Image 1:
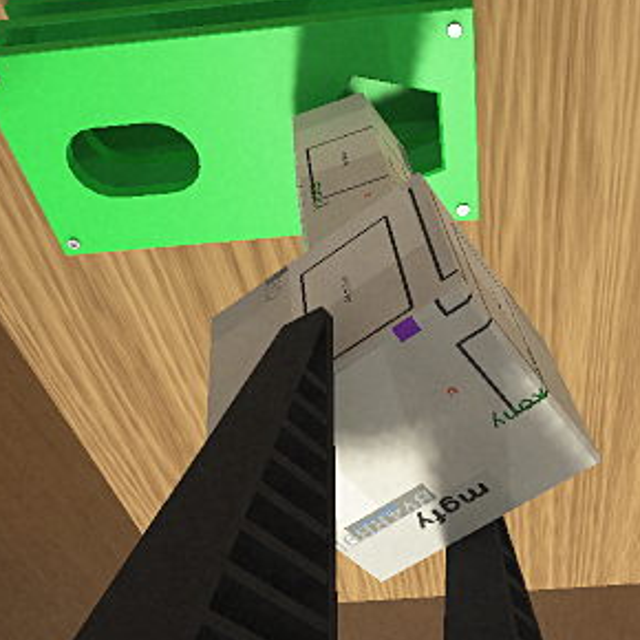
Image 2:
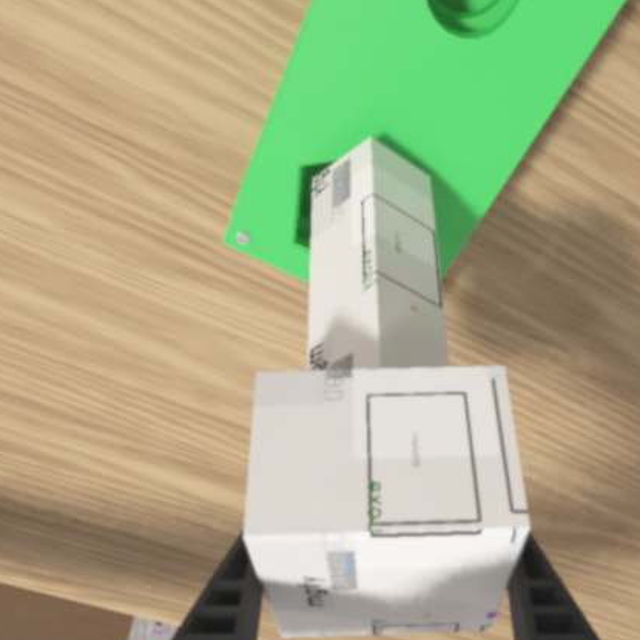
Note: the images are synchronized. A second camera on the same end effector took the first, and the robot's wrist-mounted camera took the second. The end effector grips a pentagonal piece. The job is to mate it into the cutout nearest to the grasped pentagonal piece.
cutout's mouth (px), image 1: (383, 138)
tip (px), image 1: (343, 150)
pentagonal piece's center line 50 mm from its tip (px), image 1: (362, 230)
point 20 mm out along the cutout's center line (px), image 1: (383, 174)
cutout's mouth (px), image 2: (352, 217)
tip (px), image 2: (371, 194)
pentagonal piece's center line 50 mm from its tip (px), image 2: (376, 311)
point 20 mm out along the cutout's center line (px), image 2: (349, 248)
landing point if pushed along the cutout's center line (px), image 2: (372, 185)
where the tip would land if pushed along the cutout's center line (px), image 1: (344, 139)

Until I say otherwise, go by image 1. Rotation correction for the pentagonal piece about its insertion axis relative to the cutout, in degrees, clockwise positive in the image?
+28

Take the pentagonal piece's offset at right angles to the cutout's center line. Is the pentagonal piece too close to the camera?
No.

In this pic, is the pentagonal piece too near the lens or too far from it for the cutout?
Too far

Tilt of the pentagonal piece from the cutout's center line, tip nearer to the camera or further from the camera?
further

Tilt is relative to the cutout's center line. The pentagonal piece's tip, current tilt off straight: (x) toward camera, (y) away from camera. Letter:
y

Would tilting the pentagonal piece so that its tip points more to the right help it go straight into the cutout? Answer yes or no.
yes

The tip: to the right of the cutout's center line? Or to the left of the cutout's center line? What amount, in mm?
left, 12.2 mm

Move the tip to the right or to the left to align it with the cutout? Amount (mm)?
right, 12.2 mm
